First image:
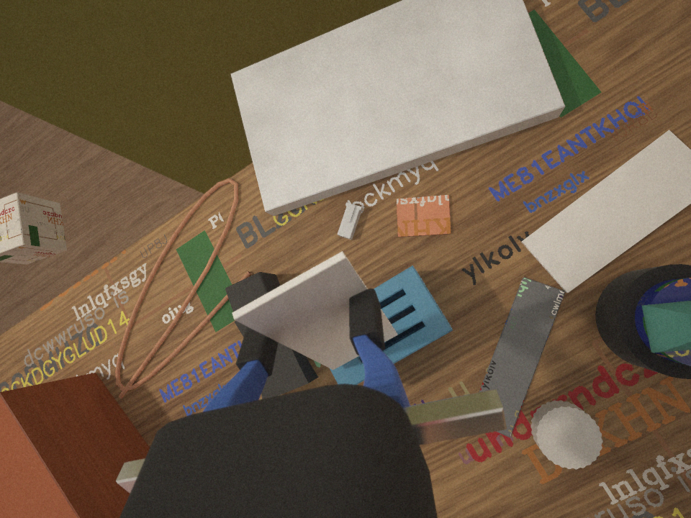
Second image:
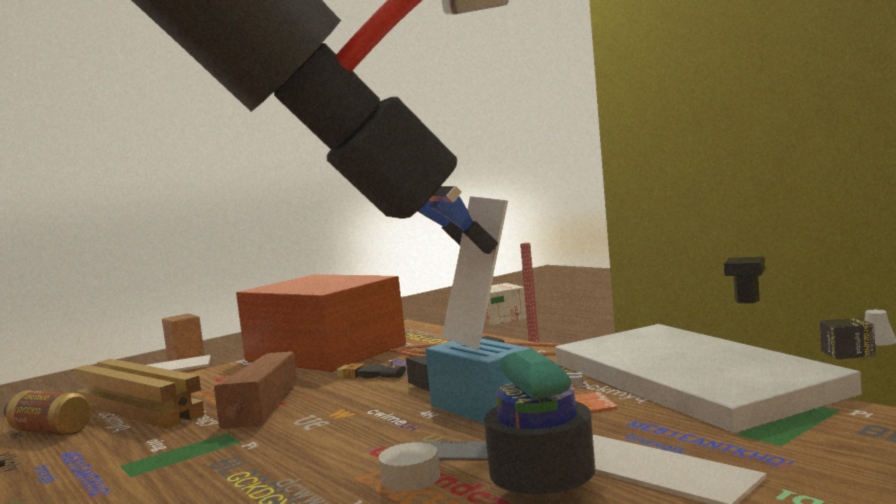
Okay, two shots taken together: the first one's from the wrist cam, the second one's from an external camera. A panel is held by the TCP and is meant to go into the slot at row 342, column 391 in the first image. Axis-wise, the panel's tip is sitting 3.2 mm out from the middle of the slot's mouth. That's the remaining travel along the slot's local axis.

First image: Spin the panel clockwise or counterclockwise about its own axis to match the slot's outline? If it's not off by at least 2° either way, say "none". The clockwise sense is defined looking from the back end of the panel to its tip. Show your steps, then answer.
Across its tip, its midline runs from (332, 367) to (396, 332)
Matched to the slot, that would run from (332, 368) to (396, 332)
So it's rolled about 1° clockwise
=> none

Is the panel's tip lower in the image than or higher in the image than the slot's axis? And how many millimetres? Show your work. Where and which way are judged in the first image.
Tip at (364, 350), slot at (391, 342)
Gap along the axis ≈ 3.2 mm
Pushed straight in, it lands at (365, 349)
Its miss has a component of 8.0 px down in the image
Scale that way ≈ 1.97 px/mm
Offset = 8.0 / 1.97 = 4.1 mm
=> lower, 4.1 mm

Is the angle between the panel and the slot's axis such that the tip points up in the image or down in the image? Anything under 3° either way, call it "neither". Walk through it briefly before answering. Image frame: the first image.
Tip at (364, 350)
50 mm back along its center line: (336, 326)
If it were straight, that would be at (340, 365)
The difference has a component of 38.5 px up in the image
At about 2.58 px/mm, that's 38.5 / 2.58 = 14.9 mm
Its back end leans asin(14.9 / 50) = 17° that way, so its tip points down in the image
=> down

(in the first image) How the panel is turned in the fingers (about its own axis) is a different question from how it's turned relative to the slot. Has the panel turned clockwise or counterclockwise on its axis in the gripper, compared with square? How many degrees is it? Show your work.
Across its tip, its midline runs from (332, 367) to (396, 332)
Square in the fingers, that would run from (329, 358) to (400, 342)
So it's rolled about 16° counterclockwise
=> counterclockwise, 16°

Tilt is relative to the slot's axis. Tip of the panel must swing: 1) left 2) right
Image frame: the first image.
1

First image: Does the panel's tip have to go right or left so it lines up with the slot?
right
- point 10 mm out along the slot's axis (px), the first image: (388, 344)
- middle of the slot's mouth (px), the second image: (469, 351)
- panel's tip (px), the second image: (459, 343)
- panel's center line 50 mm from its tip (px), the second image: (474, 269)
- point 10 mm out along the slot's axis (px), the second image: (467, 336)
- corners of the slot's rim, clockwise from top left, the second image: (449, 348), (453, 347), (490, 355), (486, 356)
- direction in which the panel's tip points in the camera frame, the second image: [-0.19, 0.98, 0.00]
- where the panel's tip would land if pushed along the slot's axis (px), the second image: (460, 347)
